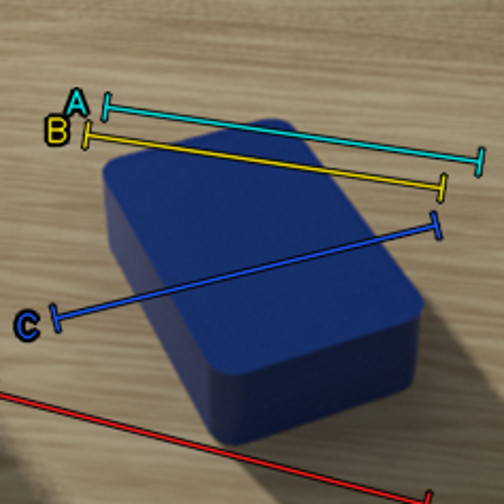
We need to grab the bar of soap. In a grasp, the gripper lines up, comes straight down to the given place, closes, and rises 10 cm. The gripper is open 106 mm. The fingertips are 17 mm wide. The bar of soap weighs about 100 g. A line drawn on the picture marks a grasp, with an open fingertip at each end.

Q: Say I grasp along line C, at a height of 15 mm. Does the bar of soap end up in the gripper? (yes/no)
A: yes
